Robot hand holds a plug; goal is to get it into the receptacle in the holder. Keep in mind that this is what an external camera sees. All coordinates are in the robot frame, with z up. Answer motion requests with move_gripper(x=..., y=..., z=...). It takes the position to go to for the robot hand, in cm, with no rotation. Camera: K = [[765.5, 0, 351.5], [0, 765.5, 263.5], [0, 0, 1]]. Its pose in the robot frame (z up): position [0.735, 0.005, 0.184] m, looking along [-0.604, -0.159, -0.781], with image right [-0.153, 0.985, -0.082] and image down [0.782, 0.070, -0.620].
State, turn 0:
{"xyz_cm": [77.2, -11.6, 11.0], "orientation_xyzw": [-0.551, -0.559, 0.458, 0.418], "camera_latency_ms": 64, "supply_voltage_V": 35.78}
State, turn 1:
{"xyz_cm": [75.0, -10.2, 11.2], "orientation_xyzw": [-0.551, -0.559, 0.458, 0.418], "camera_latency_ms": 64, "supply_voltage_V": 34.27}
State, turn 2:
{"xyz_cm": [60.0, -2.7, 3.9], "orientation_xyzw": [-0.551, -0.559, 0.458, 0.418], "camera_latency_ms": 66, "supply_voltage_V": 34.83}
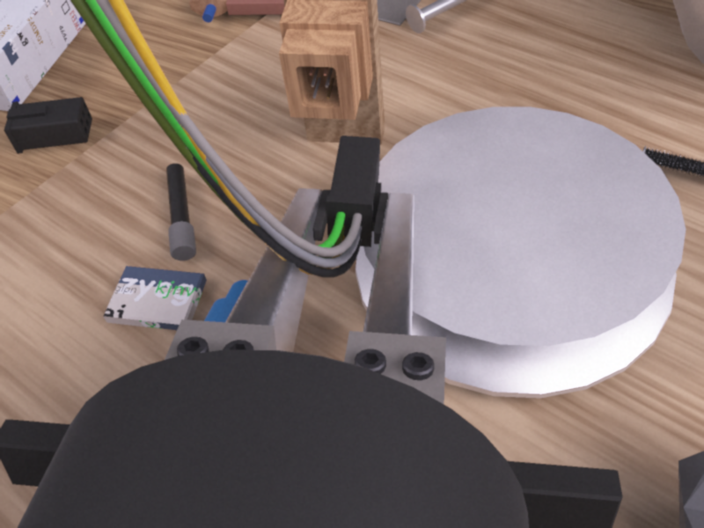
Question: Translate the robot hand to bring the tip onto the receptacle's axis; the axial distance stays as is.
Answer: move_gripper(x=60.0, y=-4.2, z=4.4)
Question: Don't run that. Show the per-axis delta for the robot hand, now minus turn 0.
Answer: [-17.2, 8.9, -7.1]
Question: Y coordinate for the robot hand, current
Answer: -2.7
